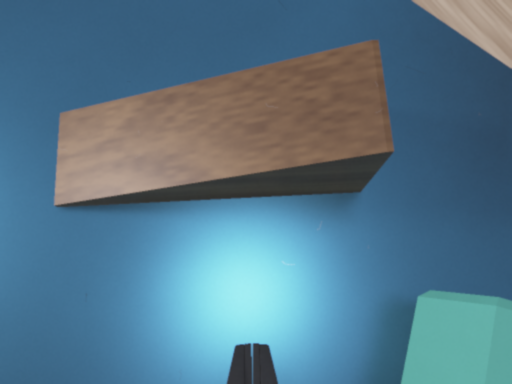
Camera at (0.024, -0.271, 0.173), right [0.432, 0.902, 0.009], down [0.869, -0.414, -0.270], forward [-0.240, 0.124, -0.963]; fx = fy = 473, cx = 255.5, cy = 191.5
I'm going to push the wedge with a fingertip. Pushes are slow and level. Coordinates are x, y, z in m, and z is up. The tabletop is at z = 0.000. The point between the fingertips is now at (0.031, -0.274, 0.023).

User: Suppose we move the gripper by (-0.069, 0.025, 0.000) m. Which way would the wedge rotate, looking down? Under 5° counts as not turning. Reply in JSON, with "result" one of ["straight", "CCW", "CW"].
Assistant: {"result": "CW"}
